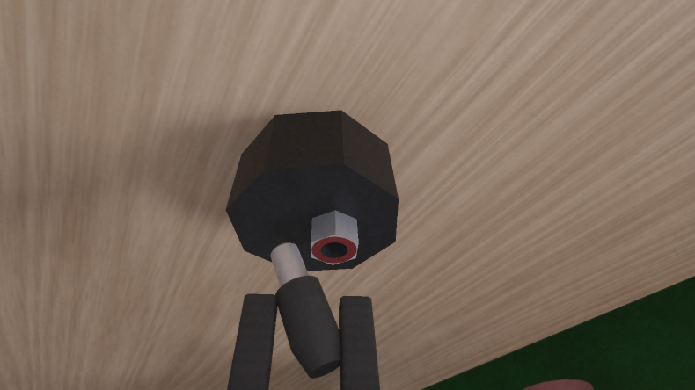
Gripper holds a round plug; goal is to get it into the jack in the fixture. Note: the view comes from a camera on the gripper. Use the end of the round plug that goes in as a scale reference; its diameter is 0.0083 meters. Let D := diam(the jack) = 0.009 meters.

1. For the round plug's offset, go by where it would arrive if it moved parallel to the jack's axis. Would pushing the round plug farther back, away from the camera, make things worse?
No

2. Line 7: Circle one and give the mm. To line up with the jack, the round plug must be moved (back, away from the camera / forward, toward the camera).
Back, away from the camera, 7.8 mm

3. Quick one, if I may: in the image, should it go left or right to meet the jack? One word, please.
right

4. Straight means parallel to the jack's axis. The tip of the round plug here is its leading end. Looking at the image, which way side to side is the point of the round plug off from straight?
Left

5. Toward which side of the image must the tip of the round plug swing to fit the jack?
Right

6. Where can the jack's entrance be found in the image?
(334, 250)

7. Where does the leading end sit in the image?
(283, 248)

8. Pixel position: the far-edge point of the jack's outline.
(333, 258)

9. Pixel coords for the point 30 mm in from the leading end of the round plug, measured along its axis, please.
(317, 346)

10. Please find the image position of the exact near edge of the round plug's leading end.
(282, 243)

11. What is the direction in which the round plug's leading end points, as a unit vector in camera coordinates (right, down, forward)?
[-0.38, -0.66, 0.65]

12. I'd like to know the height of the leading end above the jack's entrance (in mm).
5.3 mm

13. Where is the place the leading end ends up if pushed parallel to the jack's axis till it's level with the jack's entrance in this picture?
(284, 234)

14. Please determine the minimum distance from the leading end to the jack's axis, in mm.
17.8 mm
